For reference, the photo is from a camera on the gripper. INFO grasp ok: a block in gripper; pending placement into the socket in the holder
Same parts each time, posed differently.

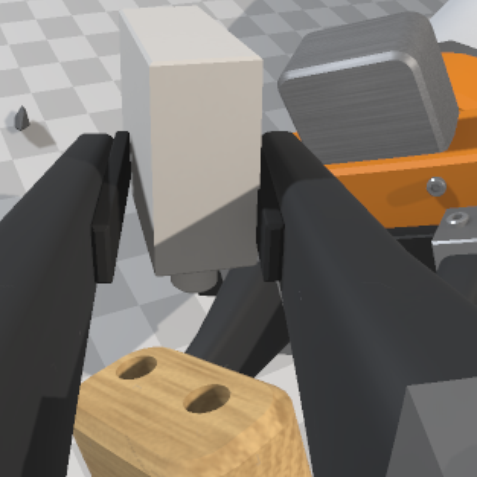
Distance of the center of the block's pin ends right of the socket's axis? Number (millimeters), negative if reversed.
8

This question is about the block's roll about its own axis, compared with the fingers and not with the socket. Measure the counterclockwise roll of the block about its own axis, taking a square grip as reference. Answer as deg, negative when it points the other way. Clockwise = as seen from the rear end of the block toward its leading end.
11

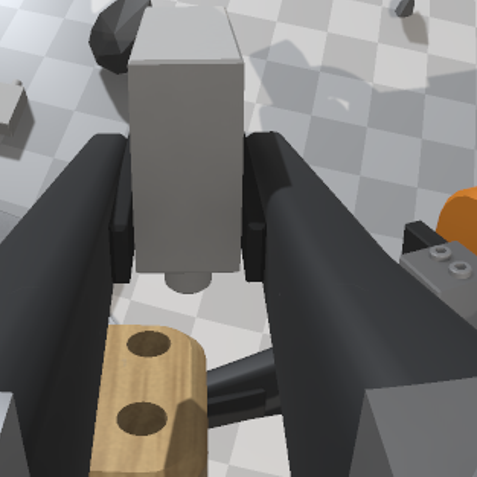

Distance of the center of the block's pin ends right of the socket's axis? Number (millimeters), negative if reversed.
7

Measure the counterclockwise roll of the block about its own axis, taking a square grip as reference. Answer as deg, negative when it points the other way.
0

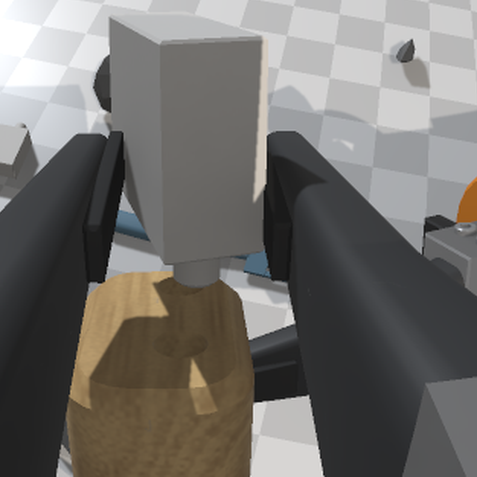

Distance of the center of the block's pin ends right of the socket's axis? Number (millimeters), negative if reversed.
0

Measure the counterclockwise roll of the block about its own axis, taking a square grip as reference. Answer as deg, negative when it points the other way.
16

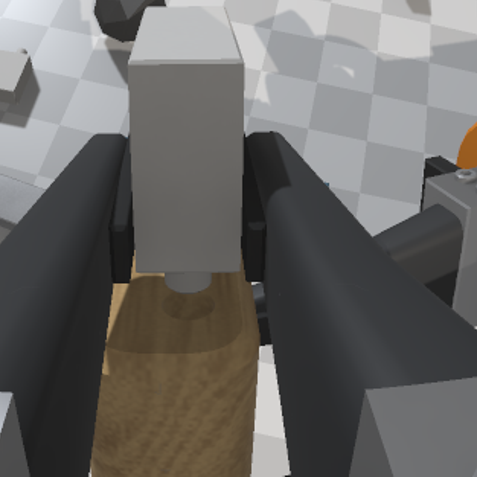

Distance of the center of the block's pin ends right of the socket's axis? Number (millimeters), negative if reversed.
0

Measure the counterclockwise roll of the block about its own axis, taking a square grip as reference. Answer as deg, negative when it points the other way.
0

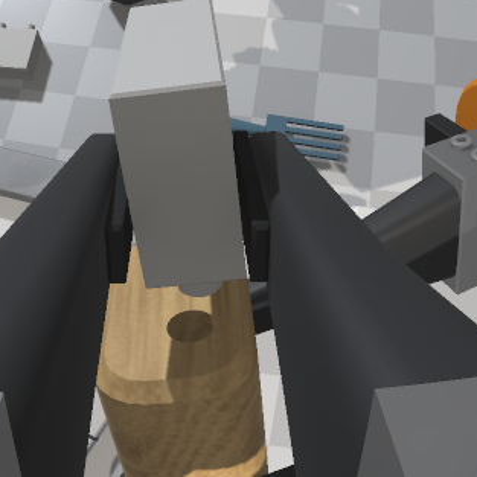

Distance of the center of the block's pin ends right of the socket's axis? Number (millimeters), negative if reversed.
2

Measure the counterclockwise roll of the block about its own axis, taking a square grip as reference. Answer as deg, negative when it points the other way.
0

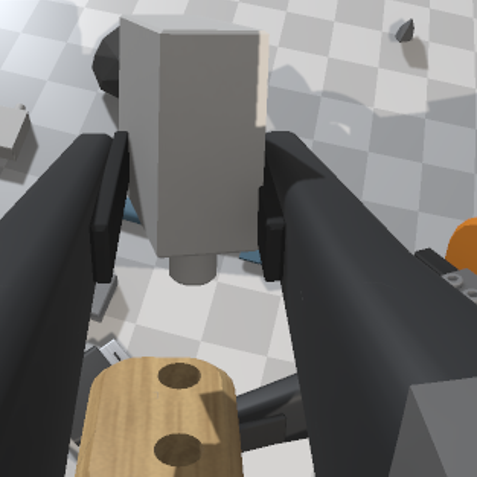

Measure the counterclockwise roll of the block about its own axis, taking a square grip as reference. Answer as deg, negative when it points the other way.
13
